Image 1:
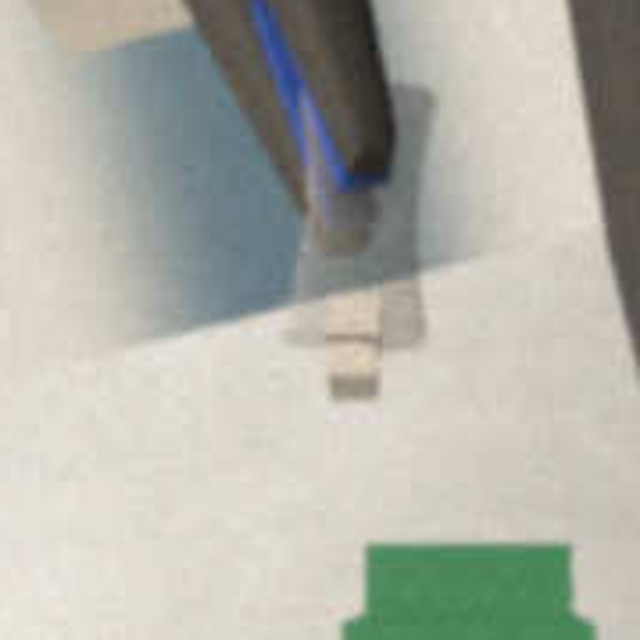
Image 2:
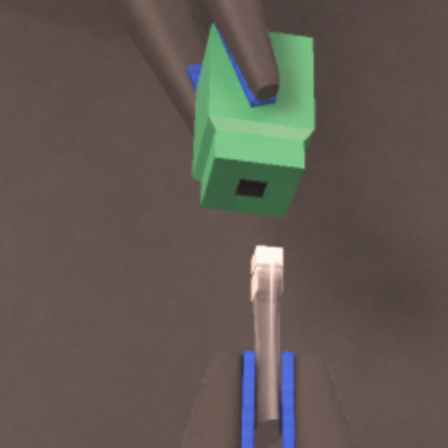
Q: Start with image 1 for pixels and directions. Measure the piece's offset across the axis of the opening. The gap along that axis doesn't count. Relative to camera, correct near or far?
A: Near

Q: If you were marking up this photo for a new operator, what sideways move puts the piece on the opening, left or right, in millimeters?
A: Right, 9 mm

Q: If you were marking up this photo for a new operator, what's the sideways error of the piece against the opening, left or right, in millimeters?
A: Left, 9 mm

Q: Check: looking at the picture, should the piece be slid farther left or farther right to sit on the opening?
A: Farther right
